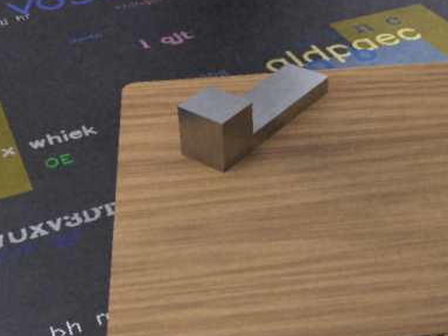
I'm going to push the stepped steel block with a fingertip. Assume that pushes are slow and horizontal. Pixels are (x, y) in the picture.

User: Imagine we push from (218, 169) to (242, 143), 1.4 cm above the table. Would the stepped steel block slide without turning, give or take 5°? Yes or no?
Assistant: Yes
